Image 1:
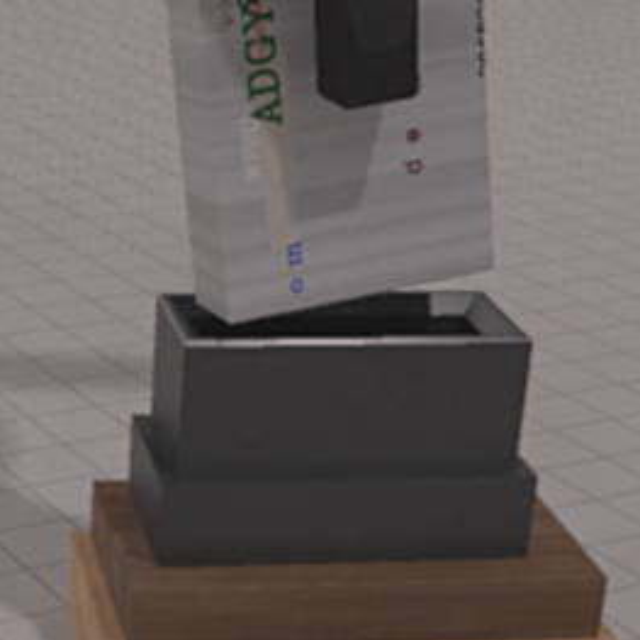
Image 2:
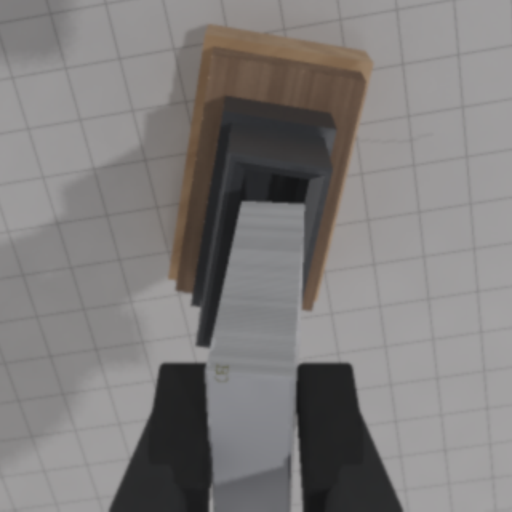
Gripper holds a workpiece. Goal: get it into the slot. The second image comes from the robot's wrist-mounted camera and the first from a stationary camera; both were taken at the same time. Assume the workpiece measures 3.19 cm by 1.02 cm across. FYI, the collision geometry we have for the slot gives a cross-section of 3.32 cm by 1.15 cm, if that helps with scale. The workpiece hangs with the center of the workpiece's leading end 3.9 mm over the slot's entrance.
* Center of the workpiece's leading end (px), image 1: x=345, y=287
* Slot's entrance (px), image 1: x=341, y=314
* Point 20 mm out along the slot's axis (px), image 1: x=357, y=139
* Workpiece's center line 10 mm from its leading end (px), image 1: x=338, y=199
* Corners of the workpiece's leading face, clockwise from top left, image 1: x=196, y=305, x=452, y=253, x=494, y=270, x=229, y=324
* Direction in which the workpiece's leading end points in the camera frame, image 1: [0.12, 0.92, 0.38]
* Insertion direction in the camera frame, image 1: [-0.04, 0.90, 0.44]
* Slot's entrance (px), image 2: x=260, y=263
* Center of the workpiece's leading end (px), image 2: x=272, y=279
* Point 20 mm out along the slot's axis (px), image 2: x=261, y=332
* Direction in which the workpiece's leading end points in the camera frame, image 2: [0.10, -0.45, 0.89]
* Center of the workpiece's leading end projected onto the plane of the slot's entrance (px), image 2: x=272, y=267
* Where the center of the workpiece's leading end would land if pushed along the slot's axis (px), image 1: x=341, y=320

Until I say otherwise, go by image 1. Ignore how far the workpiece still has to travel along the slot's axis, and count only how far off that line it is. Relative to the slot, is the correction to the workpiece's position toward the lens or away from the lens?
Away from the lens

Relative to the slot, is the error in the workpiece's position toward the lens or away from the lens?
Toward the lens

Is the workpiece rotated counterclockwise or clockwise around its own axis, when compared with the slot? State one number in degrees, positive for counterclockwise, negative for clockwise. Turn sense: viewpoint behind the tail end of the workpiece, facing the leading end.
+10

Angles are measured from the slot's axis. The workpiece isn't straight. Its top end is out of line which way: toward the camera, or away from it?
away

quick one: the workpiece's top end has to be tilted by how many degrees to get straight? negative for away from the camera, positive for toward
+2°

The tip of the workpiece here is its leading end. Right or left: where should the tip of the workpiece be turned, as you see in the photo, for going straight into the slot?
left

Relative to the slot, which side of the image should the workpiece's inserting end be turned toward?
Left

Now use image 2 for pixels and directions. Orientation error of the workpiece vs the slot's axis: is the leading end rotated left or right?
Right

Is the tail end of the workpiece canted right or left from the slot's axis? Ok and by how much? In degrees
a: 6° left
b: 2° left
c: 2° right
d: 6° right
a
